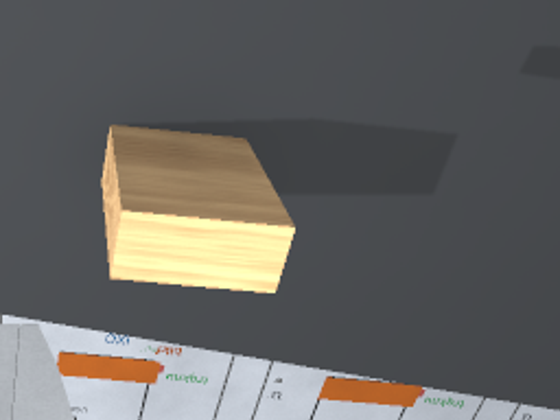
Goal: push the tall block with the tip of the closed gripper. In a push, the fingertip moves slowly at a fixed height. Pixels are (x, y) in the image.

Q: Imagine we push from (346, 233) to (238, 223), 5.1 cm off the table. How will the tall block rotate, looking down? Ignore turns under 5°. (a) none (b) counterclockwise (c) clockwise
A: a
